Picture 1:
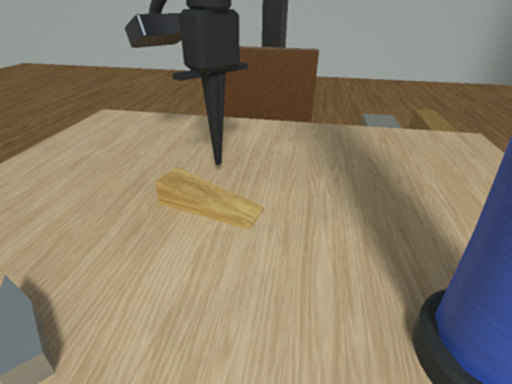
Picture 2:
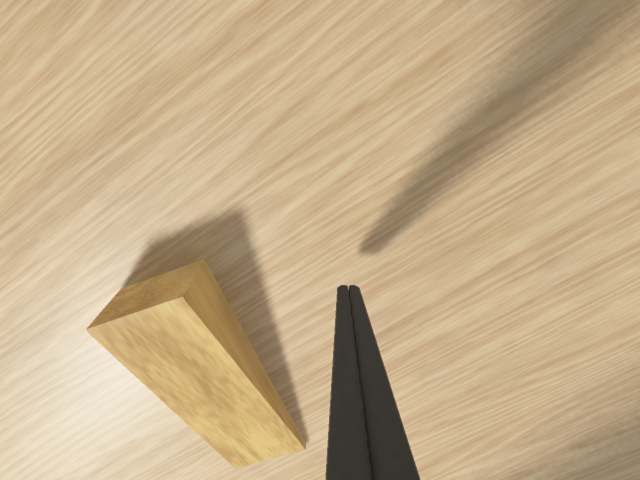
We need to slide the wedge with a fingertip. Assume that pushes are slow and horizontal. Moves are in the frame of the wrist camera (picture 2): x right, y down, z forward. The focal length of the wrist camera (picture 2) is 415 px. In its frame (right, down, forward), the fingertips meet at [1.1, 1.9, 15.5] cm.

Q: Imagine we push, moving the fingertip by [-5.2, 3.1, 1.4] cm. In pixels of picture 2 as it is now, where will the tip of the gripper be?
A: [218, 361]

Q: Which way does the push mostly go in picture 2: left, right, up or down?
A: left

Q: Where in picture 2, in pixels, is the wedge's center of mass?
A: [201, 364]

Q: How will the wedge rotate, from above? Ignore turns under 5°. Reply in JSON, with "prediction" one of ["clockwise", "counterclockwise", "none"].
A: {"prediction": "none"}

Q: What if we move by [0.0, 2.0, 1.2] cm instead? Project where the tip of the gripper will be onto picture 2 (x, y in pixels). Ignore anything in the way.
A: [346, 335]

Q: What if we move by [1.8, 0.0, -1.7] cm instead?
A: [405, 295]
